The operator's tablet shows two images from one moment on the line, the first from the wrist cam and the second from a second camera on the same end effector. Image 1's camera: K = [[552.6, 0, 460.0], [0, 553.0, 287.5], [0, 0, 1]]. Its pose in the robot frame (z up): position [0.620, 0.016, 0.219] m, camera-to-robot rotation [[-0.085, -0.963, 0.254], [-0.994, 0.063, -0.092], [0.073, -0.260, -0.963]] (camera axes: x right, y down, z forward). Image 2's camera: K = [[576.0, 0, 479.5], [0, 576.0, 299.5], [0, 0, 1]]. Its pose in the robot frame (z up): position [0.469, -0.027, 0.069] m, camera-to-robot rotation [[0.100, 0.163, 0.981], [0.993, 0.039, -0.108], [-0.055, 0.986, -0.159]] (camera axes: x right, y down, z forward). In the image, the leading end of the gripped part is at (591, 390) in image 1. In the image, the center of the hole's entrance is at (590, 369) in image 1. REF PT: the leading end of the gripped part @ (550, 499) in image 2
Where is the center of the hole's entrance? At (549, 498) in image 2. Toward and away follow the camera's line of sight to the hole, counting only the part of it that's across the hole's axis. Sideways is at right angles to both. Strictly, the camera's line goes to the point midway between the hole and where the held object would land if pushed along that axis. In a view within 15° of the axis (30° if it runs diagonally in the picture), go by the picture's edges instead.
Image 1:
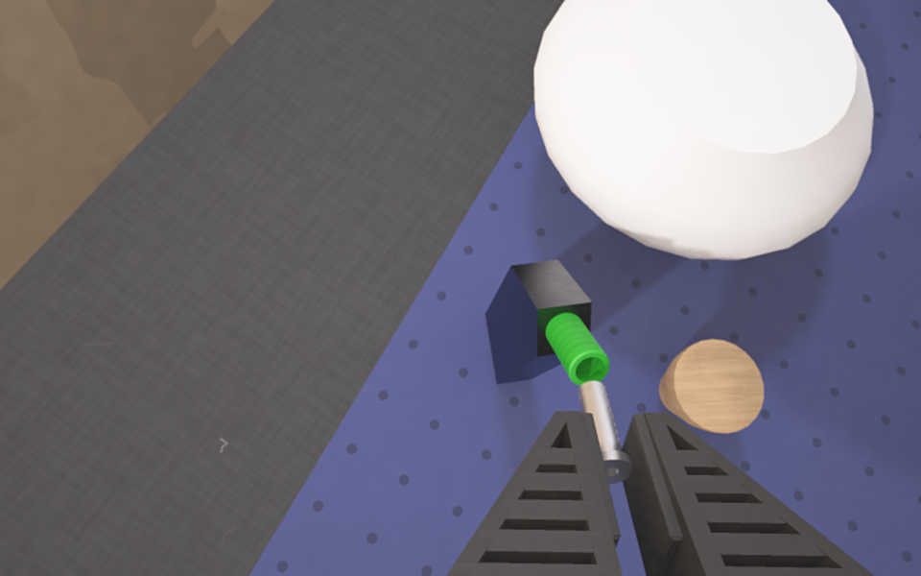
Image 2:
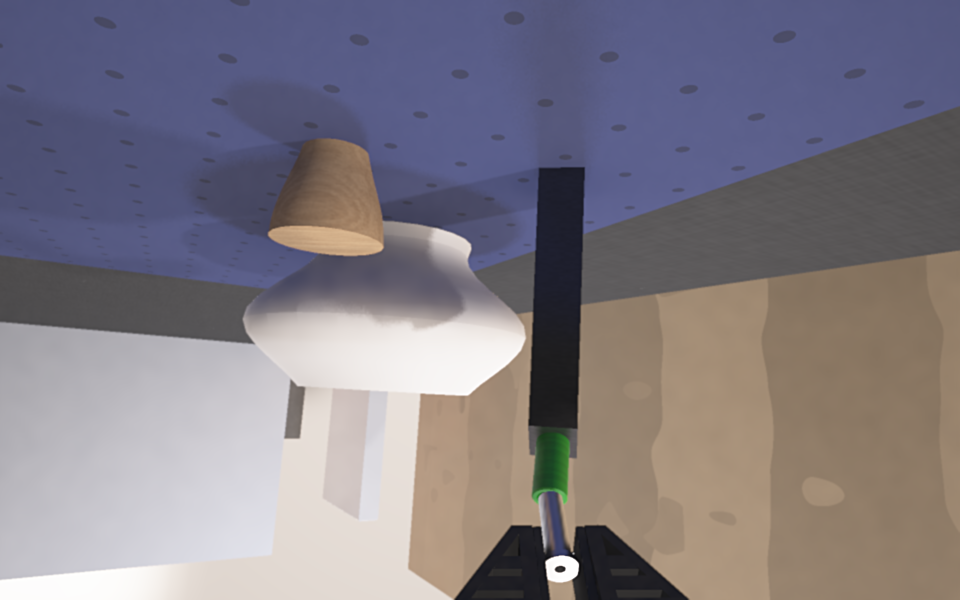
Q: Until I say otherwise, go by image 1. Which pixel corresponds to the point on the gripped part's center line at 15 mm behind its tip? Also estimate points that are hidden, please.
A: (604, 447)
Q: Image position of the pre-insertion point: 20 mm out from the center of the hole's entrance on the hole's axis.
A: (627, 427)
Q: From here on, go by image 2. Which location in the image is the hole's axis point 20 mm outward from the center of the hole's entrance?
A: (544, 573)
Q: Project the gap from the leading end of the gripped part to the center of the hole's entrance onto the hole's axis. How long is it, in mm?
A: 2.6 mm
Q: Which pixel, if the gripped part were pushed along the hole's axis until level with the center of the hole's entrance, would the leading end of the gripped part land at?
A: (550, 491)
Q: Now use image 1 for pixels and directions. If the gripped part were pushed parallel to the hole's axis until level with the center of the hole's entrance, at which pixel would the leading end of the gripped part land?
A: (587, 384)
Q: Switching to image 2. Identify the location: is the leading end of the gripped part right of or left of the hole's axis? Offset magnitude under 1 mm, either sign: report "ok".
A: ok
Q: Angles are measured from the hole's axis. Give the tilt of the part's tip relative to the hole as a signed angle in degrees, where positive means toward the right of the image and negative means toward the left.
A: -9°
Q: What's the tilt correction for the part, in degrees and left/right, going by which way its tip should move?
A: 9° right
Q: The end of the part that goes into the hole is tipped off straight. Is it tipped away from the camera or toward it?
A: away
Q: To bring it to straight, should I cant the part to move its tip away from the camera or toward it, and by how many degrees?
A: Tip toward the camera, 13°
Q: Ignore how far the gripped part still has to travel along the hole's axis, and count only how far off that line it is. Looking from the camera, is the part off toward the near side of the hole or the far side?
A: Near side
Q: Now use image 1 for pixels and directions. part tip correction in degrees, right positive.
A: -14
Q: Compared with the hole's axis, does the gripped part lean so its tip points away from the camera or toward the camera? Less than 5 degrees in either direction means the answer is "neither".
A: Toward
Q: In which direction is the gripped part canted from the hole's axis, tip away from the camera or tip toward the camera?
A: Toward
